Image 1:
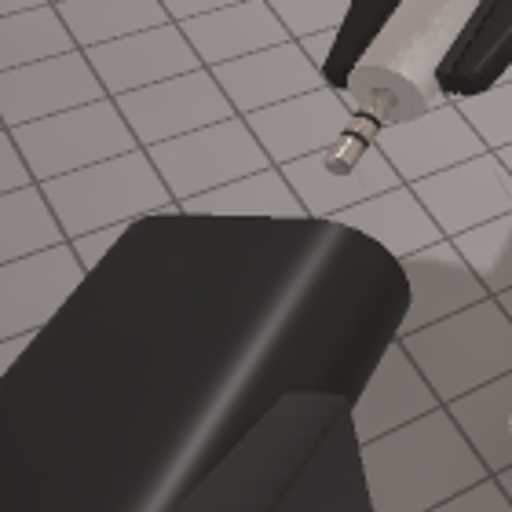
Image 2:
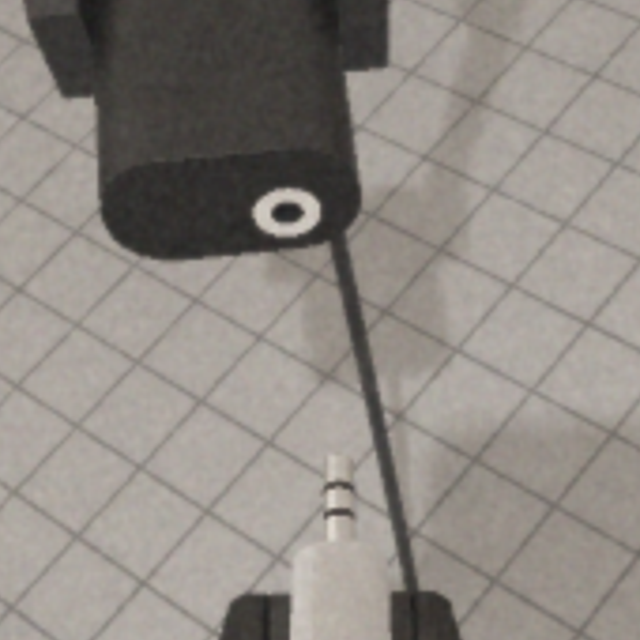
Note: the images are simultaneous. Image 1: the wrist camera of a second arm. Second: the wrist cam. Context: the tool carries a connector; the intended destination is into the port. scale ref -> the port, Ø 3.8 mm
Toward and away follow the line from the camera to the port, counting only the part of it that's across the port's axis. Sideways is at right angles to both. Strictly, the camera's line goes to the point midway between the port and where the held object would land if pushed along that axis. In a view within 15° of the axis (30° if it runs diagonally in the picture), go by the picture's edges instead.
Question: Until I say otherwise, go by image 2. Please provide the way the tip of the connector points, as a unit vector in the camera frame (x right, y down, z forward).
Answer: [-0.04, -0.88, 0.47]
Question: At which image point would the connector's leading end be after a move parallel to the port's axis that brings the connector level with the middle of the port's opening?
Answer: (314, 255)
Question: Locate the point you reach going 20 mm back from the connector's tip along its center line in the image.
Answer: (340, 615)
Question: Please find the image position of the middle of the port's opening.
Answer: (287, 212)
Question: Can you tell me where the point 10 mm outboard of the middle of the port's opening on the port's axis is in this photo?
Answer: (295, 284)
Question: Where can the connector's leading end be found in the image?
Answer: (338, 458)
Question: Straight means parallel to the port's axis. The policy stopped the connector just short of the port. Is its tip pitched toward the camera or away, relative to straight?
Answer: Its tip is pitched away from the camera.
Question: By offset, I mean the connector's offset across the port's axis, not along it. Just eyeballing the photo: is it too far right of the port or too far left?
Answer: It's too far right.
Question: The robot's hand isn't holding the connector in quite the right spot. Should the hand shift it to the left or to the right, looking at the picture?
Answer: It should shift it to the left.
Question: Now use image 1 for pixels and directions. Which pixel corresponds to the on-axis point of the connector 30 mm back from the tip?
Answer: (438, 18)
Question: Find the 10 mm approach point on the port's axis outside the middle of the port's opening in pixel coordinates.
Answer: (263, 219)
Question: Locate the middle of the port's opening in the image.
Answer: (217, 282)
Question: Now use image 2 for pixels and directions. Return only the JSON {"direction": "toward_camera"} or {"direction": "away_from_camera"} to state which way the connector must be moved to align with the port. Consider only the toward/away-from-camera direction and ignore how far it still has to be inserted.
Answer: {"direction": "toward_camera"}
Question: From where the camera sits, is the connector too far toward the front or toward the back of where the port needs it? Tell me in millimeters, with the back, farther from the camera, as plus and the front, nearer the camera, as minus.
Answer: +7.7 mm
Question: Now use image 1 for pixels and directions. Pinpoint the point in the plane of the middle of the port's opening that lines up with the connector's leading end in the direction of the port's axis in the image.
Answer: (220, 332)
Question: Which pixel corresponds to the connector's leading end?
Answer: (335, 168)
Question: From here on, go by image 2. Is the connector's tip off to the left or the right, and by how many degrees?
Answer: The right, 5°
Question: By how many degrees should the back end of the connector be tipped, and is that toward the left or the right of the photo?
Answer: 5°, toward the right.
